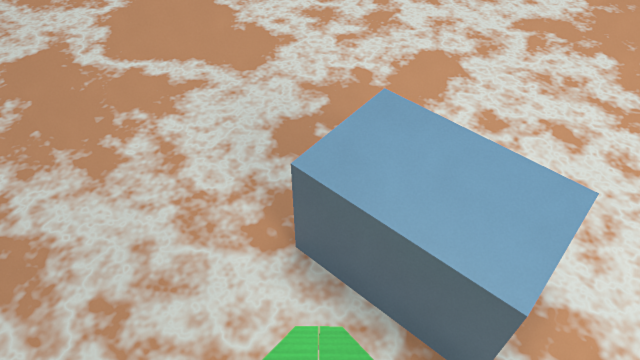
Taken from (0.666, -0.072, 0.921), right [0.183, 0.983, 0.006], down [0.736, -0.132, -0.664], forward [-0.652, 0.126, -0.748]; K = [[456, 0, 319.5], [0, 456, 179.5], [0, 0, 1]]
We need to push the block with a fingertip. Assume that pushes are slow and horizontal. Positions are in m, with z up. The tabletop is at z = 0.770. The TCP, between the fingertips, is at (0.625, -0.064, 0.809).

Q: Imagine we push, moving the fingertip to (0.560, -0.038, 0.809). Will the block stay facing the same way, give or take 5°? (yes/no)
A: no

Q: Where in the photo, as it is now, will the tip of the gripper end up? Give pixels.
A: (359, 157)

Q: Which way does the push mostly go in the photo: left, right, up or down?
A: up
